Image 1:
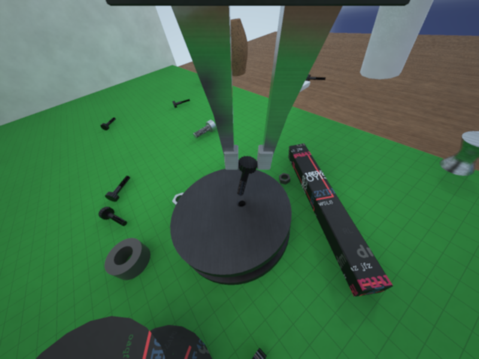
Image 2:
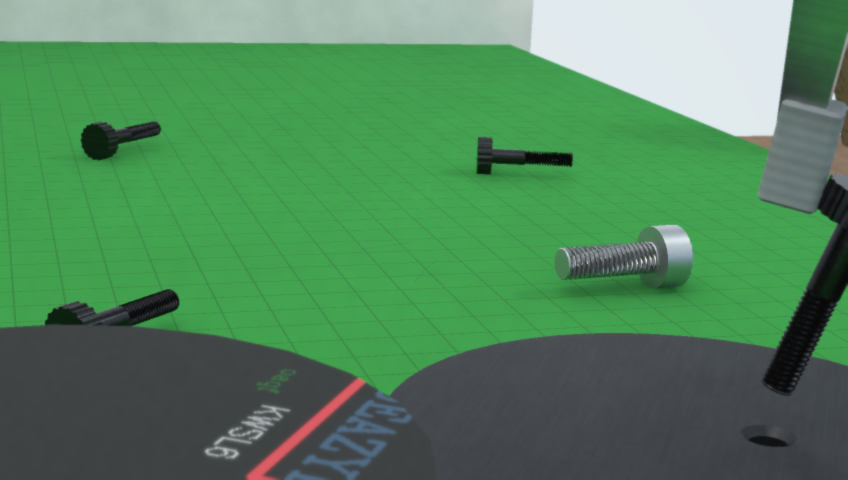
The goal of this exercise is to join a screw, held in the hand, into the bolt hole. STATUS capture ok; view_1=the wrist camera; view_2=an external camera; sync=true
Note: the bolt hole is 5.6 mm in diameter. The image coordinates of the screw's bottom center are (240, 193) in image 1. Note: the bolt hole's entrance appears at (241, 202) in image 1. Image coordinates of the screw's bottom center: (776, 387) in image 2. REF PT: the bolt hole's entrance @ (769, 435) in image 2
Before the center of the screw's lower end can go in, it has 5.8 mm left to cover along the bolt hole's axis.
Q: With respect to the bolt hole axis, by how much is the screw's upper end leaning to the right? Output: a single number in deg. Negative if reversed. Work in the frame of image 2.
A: 18
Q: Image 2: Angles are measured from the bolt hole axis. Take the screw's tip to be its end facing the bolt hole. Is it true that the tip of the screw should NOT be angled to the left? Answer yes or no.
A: yes
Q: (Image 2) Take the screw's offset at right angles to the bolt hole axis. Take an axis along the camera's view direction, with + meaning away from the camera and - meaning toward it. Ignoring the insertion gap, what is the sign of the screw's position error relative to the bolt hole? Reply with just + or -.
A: +
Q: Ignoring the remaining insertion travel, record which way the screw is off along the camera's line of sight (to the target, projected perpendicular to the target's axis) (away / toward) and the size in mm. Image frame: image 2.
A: Away, 4.1 mm
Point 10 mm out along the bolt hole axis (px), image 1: (239, 194)
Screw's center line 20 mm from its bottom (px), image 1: (245, 174)
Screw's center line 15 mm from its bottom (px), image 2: (822, 295)
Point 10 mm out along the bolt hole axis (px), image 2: (776, 368)
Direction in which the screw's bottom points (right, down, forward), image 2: [-0.34, 0.88, 0.33]
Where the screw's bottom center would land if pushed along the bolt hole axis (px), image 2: (772, 425)
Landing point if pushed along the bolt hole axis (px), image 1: (241, 198)
